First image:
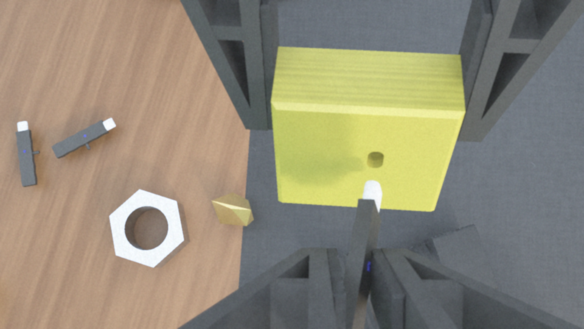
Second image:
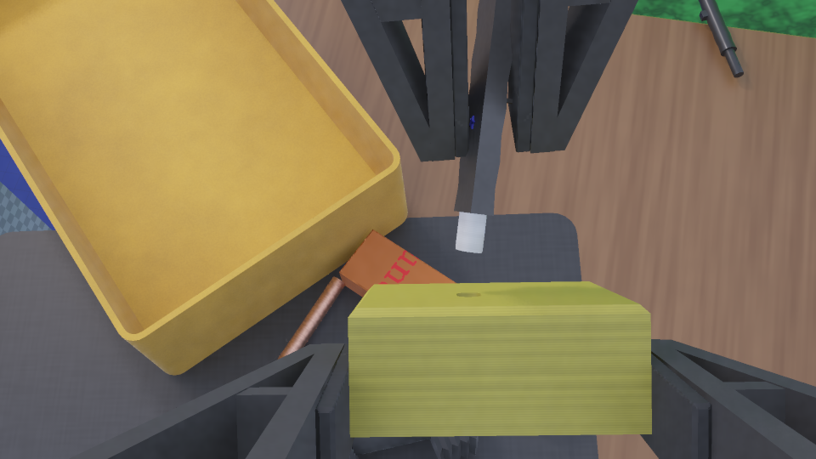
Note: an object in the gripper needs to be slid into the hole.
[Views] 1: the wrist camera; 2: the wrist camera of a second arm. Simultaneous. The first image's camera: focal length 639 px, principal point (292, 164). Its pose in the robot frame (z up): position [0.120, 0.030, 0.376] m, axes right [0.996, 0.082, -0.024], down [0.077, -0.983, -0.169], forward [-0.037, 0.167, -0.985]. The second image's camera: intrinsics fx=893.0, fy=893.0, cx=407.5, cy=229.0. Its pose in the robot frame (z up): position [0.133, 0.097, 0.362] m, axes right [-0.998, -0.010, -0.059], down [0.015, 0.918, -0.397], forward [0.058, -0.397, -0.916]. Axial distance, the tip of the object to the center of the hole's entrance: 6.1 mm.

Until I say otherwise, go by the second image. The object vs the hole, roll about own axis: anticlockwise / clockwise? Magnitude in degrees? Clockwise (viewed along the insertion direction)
14.7 deg anticlockwise
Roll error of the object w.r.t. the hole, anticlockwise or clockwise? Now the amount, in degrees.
14.7 deg anticlockwise
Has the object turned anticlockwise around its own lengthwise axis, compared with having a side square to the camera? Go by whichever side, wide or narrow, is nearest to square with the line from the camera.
yes
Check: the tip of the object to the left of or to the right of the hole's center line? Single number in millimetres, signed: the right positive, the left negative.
0.1
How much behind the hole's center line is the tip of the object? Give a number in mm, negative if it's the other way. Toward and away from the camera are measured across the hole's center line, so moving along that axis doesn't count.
1.5
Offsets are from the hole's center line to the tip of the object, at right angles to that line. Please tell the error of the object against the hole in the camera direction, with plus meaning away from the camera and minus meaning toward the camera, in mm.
+1.5 mm
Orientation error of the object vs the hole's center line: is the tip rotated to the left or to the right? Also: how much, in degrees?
7.6 deg left
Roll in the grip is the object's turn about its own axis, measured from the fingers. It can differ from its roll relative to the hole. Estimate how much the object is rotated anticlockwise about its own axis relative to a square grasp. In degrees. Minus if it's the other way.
14.7
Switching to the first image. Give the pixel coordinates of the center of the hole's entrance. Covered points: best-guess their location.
(375, 160)
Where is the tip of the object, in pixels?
(373, 188)
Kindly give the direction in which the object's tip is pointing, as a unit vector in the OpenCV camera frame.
[0.22, -0.80, 0.55]
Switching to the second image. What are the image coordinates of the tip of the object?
(468, 251)
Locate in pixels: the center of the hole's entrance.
(468, 294)
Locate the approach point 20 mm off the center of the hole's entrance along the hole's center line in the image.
(466, 153)
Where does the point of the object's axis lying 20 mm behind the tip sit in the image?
(485, 112)
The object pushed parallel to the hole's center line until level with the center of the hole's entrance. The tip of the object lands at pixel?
(469, 293)
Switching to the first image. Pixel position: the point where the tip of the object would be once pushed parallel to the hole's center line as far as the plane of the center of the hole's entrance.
(374, 164)
